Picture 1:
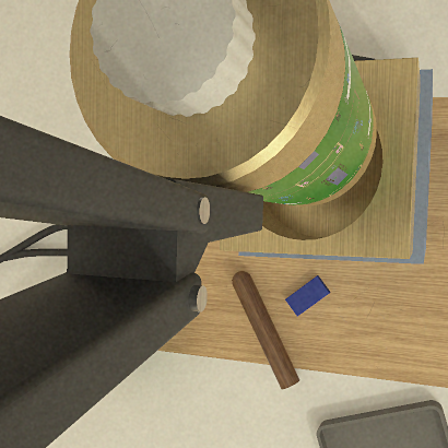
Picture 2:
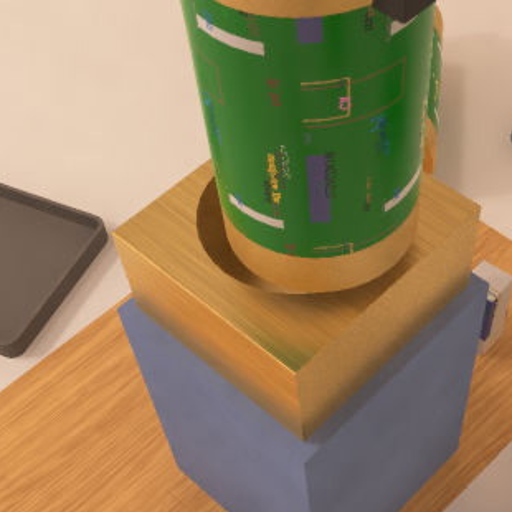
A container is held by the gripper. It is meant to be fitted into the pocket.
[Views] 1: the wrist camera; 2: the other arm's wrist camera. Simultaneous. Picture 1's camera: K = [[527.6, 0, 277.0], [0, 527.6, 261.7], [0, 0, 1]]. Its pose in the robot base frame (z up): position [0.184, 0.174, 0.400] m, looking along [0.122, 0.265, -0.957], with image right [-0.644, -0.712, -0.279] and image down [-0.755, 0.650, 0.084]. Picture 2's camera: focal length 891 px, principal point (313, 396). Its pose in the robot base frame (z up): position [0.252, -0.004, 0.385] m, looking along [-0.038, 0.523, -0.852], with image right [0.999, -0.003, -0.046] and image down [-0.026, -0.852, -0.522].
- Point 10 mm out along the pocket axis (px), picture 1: (299, 160)
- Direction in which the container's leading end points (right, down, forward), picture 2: [0.05, 0.50, 0.86]
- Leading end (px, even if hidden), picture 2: (321, 218)
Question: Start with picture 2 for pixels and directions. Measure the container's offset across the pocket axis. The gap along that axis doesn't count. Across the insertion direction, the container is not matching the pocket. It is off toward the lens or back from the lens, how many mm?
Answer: Toward the lens, 9.1 mm.
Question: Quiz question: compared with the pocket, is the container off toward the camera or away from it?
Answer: Toward it
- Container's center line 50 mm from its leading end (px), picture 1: (274, 111)
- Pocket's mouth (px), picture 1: (304, 163)
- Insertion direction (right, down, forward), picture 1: [0.28, -0.08, 0.96]
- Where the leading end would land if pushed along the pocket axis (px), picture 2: (322, 230)
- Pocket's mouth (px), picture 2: (300, 211)
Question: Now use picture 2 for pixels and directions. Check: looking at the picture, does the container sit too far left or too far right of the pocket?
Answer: Too far right
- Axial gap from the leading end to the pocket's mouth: 5.5 mm
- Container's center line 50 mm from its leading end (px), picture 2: (314, 92)
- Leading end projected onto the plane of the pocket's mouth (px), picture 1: (308, 137)
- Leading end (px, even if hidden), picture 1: (305, 135)
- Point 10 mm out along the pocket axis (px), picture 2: (298, 189)
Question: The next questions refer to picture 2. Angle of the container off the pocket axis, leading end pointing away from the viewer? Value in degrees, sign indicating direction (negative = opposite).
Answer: 1
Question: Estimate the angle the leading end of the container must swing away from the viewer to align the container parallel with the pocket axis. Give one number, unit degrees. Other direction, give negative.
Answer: -1
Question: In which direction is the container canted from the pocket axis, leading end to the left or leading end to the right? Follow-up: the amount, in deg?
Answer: 0 degrees
